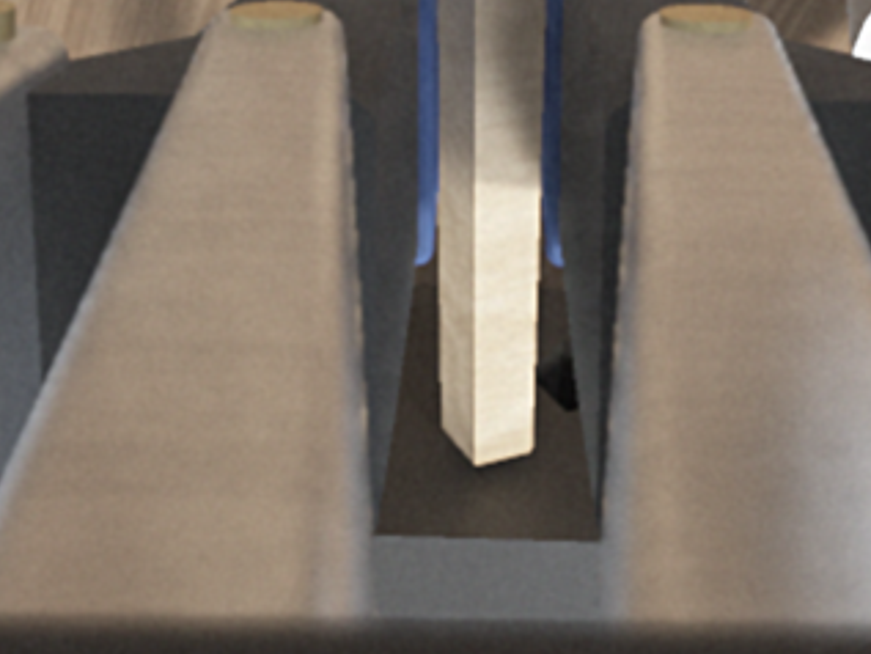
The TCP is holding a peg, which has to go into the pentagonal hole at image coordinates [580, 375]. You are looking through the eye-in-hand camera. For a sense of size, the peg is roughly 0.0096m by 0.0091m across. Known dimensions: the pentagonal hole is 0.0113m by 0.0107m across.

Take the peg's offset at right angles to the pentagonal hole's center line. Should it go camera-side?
No.
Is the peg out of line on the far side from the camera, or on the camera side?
On the camera side, 11.0 mm.
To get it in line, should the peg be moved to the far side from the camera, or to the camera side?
To the far side from the camera, 11.0 mm.
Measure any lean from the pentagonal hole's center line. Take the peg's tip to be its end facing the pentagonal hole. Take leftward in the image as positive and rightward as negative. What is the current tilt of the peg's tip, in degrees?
-2°
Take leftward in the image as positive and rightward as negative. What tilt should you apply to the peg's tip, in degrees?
2°
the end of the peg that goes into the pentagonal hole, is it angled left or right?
right
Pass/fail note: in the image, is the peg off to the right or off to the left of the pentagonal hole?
Off to the left
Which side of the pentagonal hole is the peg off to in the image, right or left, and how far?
Left, 9.1 mm
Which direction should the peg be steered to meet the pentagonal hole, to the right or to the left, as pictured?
It should be steered to the right.
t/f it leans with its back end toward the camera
true
